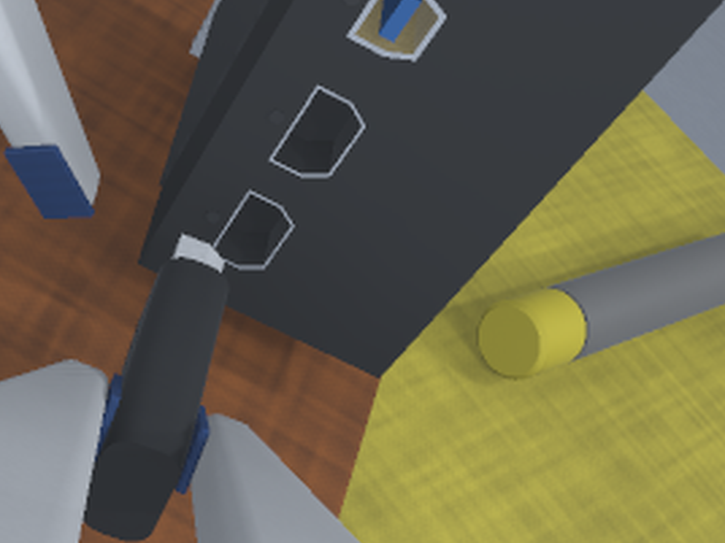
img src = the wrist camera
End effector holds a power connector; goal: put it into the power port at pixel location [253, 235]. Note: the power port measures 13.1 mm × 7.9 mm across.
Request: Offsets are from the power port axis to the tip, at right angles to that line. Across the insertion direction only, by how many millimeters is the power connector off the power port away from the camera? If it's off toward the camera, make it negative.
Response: +3.1 mm

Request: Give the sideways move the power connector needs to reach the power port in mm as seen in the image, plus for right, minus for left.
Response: +7.5 mm

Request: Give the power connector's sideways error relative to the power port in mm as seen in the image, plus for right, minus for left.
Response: -7.5 mm

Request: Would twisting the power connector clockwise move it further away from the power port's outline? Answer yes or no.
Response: No

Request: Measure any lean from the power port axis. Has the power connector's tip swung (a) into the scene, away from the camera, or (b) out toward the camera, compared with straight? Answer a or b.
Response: a

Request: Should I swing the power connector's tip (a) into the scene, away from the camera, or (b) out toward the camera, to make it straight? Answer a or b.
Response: b
